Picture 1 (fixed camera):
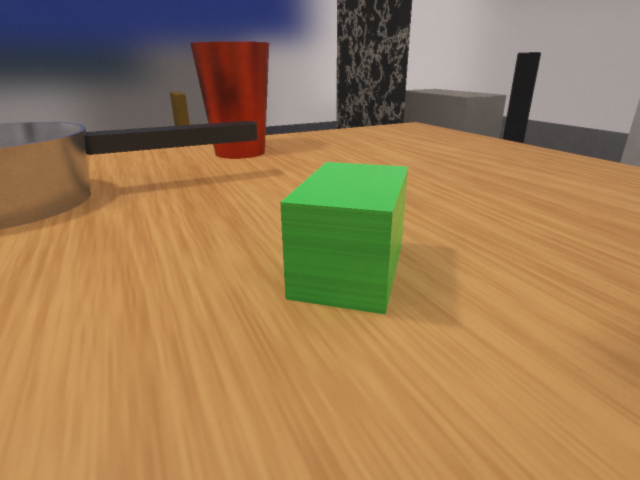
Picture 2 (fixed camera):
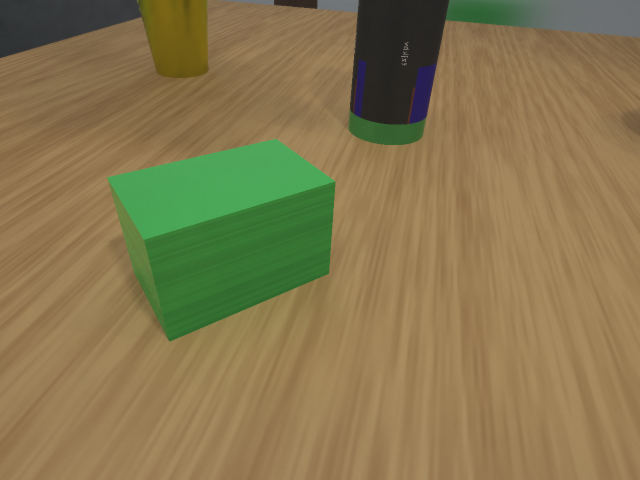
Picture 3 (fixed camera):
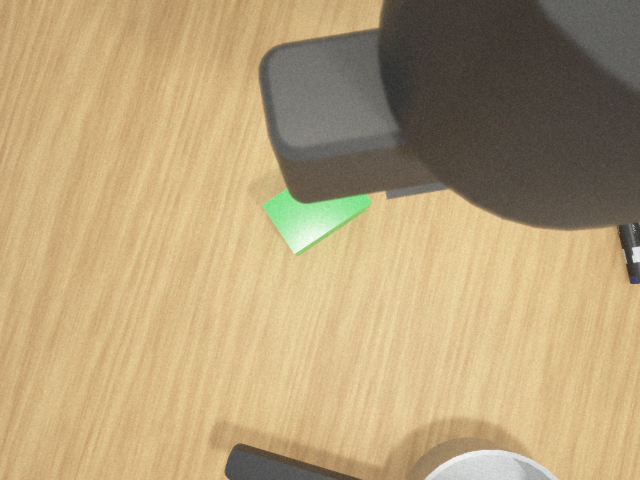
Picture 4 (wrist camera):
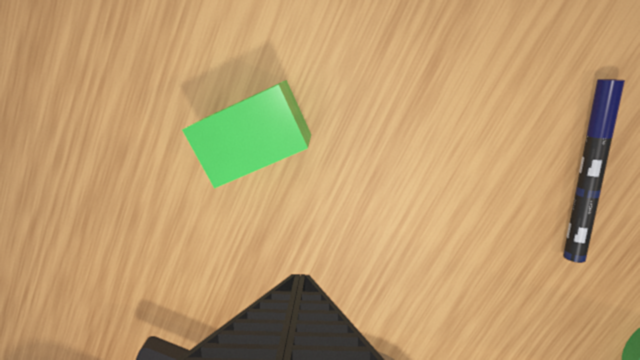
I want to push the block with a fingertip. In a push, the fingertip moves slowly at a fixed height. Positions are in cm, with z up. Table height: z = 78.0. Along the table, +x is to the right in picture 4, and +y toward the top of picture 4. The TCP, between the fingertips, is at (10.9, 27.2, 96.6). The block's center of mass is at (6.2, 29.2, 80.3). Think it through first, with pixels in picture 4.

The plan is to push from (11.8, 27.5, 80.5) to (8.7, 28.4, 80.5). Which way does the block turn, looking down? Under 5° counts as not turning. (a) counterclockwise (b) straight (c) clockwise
Center of mass: (251, 132)
Path: (330, 157) to (286, 143)
The line of the push goes through the center of mass.
The fingertip meets that side 49° from head-on, so it slides along it, and the force ends up right of the center of mass.
That turns it counterclockwise.
Answer: a
